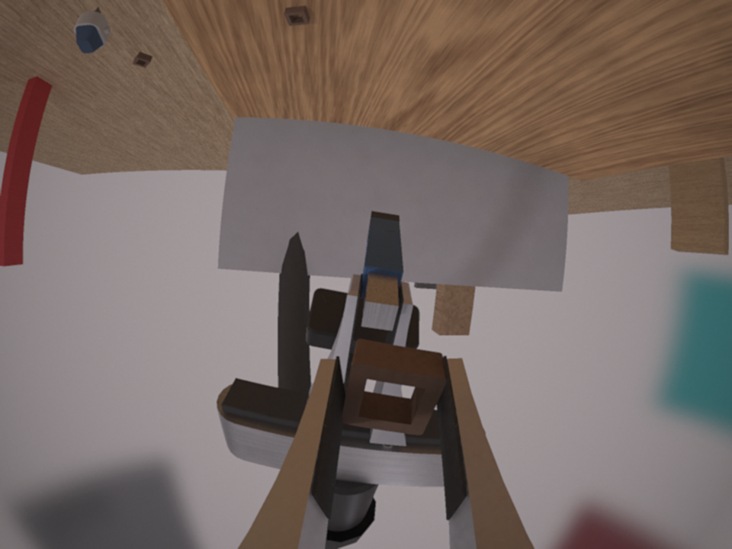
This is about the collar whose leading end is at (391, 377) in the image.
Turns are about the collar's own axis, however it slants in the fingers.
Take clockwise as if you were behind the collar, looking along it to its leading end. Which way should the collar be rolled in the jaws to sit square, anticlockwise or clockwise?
Anticlockwise
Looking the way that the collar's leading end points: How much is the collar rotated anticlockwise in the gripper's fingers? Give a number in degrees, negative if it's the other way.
-11.7
